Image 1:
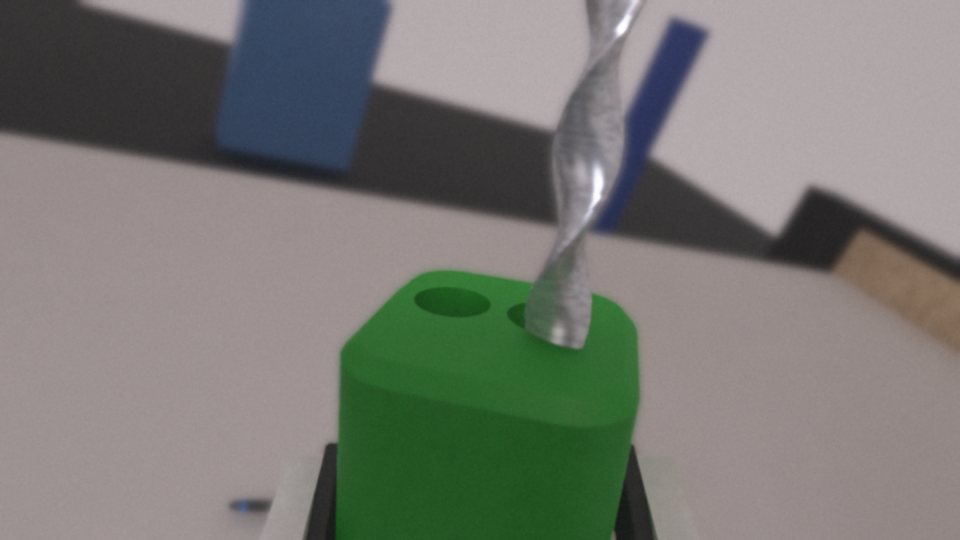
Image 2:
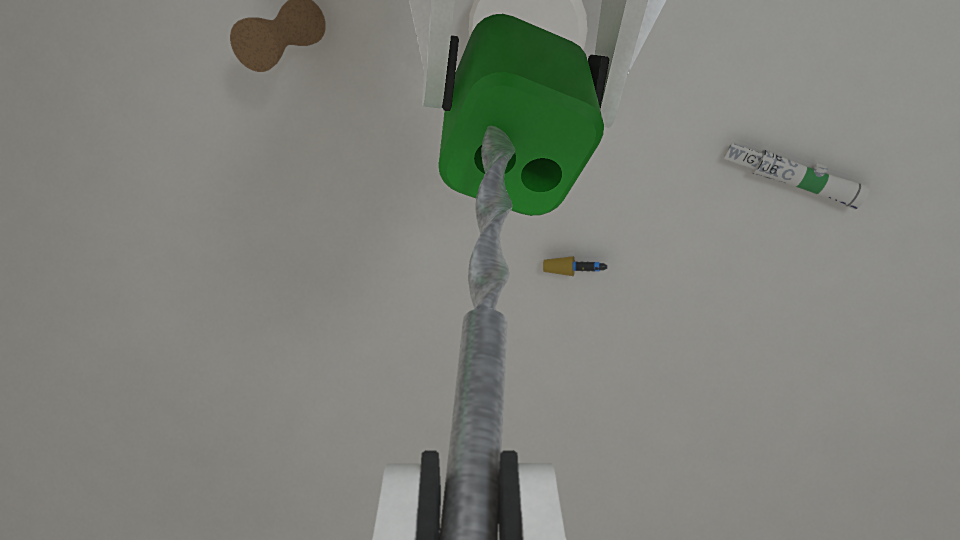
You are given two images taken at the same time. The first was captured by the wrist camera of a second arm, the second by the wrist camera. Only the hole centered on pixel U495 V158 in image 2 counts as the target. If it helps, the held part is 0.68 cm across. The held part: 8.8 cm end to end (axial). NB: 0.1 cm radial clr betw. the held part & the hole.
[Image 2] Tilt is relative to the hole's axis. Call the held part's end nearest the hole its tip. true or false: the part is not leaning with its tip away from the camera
true

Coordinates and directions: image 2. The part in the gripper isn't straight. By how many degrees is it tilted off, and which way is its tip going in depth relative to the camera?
3°, tip toward the camera
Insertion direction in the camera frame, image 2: [0.01, -0.69, 0.73]
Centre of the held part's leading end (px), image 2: [499, 137]
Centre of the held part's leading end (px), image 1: [553, 337]
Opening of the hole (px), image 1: [546, 317]
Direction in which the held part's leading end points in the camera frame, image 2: [0.07, -0.72, 0.69]
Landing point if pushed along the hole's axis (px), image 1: [552, 339]
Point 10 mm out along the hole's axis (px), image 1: [558, 232]
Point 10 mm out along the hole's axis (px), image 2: [495, 186]

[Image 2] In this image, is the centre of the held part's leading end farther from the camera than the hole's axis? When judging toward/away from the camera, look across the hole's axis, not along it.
No
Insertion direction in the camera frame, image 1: [-0.09, 0.94, 0.33]

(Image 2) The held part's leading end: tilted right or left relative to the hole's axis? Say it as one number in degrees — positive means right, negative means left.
+3
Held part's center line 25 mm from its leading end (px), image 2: [493, 217]
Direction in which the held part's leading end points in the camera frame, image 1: [-0.14, 0.95, 0.27]

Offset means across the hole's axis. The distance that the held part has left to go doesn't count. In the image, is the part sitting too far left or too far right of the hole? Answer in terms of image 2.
Right

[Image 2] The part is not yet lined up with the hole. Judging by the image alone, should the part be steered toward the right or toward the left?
Toward the left
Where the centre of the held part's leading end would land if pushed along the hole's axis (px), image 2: [499, 136]
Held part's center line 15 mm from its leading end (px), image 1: [579, 195]

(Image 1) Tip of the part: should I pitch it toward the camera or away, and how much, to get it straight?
Away, 4°

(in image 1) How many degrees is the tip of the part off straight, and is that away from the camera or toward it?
4°, toward the camera
